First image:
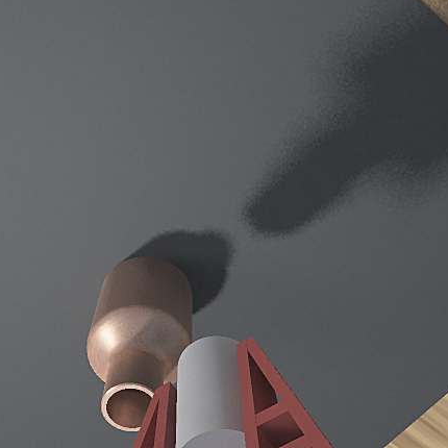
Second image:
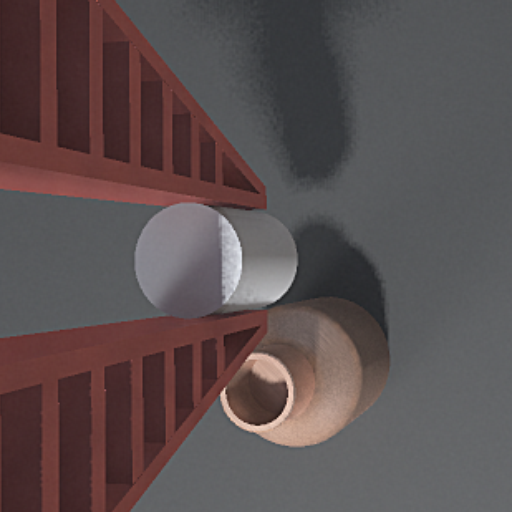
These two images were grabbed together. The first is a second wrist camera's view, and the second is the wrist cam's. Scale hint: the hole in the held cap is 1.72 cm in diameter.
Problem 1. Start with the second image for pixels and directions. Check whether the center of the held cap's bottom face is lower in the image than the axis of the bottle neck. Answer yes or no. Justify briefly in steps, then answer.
Leading end at (251, 259), bottle neck at (256, 392)
Gap along the axis ≈ 1.5 mm
Pushed straight on, it lands at (254, 259)
Its miss has a component of 129.4 px up in the image
Scale that way ≈ 4.89 px/mm
Offset = 129.4 / 4.89 = 26.5 mm
So: no
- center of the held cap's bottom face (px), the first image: (215, 367)
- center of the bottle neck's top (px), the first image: (131, 408)
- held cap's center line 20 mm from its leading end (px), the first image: (220, 433)
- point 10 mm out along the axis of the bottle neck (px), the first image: (126, 440)
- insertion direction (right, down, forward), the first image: [0.01, -0.30, 0.95]
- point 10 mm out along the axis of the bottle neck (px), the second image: (236, 401)
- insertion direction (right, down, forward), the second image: [0.20, 0.01, 0.98]
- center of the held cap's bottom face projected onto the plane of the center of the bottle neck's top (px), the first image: (215, 362)
